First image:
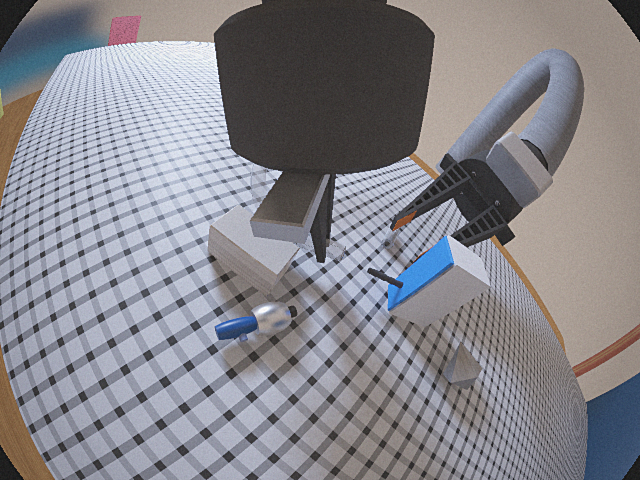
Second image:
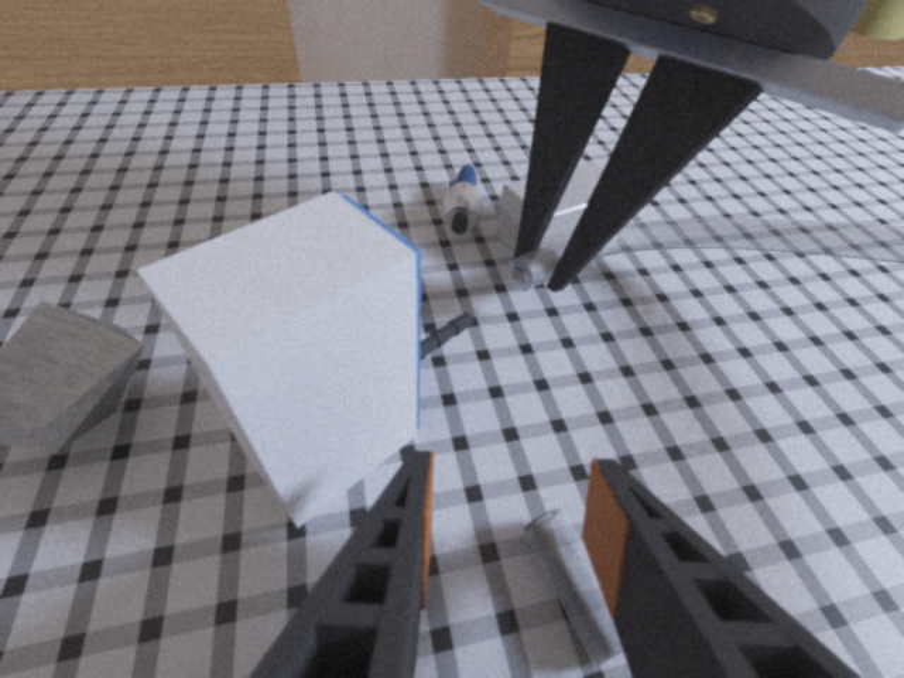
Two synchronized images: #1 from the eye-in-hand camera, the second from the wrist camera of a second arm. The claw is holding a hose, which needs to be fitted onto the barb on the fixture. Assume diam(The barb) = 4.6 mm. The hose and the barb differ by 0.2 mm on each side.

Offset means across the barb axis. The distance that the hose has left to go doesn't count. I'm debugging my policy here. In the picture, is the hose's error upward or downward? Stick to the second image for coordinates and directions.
Upward
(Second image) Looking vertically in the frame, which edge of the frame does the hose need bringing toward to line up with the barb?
The bottom edge
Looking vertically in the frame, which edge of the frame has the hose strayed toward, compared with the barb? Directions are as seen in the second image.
The top edge
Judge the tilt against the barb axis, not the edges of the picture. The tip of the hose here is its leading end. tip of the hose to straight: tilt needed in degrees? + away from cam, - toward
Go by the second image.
+7°
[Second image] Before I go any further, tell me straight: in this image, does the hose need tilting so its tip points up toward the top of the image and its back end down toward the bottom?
No
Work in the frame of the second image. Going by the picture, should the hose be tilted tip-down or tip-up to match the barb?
tip-down
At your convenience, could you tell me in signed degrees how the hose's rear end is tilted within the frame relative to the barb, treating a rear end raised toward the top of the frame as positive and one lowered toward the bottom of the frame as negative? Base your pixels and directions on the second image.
-6°
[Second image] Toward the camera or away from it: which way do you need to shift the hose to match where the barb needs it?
Away
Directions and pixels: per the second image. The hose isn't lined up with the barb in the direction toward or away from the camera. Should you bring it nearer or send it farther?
Farther
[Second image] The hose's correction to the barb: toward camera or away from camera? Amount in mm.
Away from camera, 3 mm.
